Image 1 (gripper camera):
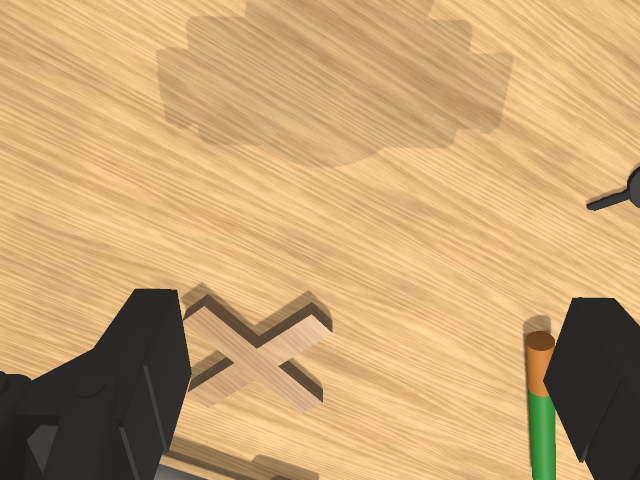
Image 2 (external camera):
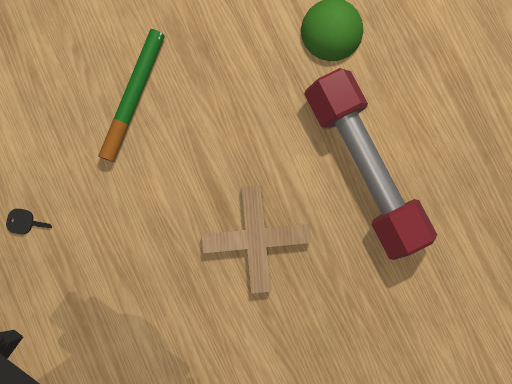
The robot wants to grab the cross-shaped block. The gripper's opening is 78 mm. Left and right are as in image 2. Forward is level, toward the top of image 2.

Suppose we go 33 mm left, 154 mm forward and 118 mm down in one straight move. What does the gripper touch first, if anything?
Nothing
